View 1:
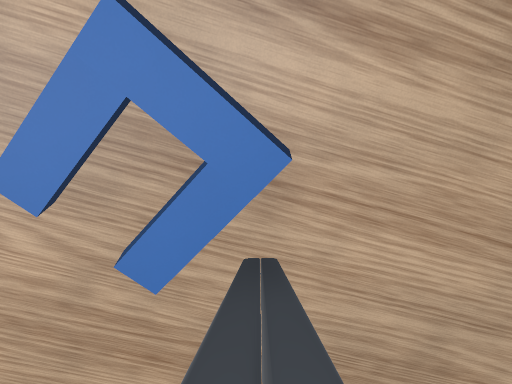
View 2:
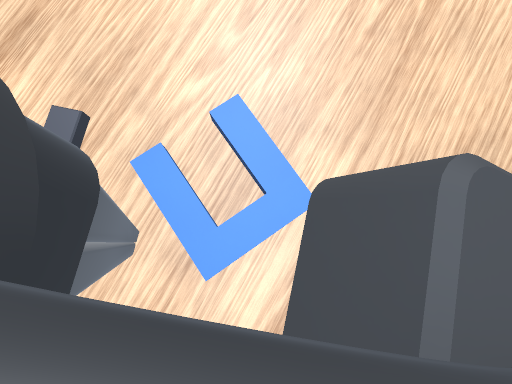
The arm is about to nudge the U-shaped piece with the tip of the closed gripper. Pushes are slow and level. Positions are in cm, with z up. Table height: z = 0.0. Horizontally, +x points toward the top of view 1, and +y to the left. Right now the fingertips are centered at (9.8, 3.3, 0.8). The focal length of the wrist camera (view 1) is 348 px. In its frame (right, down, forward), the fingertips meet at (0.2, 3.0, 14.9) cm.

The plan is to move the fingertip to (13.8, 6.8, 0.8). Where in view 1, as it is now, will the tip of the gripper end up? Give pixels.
(168, 175)

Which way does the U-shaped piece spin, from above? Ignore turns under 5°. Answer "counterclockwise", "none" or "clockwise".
none
